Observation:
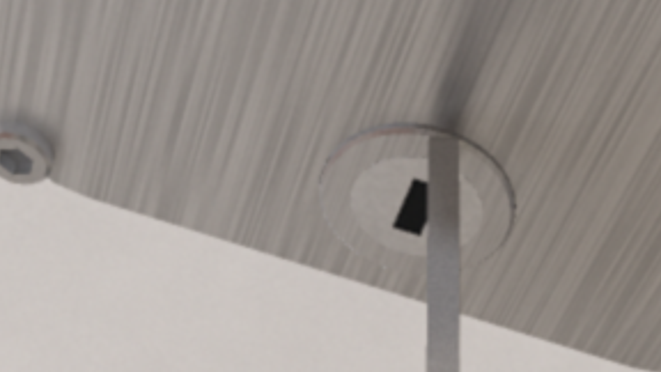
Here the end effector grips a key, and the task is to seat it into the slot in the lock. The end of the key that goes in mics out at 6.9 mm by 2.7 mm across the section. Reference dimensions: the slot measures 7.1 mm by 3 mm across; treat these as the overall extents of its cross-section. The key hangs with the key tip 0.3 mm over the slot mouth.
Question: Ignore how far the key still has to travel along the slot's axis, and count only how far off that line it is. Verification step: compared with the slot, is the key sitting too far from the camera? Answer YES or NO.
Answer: NO
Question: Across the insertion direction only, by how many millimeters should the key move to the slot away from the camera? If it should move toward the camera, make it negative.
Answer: +8.7 mm
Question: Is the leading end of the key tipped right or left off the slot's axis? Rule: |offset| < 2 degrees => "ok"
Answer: Left
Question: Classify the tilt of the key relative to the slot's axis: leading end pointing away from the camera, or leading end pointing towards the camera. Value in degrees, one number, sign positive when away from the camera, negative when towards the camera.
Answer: -2.6
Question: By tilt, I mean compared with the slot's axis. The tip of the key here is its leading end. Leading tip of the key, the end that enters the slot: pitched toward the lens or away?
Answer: Toward the lens
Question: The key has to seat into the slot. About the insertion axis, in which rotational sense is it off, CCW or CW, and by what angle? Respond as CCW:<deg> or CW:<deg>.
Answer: CCW:19.7
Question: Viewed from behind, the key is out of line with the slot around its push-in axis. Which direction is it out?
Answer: Counterclockwise
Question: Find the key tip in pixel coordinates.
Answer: (444,144)
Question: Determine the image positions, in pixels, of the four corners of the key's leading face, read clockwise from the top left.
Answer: (429,136), (458,136), (459,152), (430,152)
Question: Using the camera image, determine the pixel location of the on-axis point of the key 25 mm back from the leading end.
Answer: (443,353)
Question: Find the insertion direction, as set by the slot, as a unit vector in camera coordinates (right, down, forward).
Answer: [0.03, -0.80, 0.60]
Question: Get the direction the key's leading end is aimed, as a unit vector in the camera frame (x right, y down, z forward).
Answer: [-0.06, -0.83, 0.55]
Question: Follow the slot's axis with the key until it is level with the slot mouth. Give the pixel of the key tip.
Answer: (444,142)
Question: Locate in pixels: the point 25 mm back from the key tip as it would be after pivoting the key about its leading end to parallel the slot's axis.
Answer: (416,341)
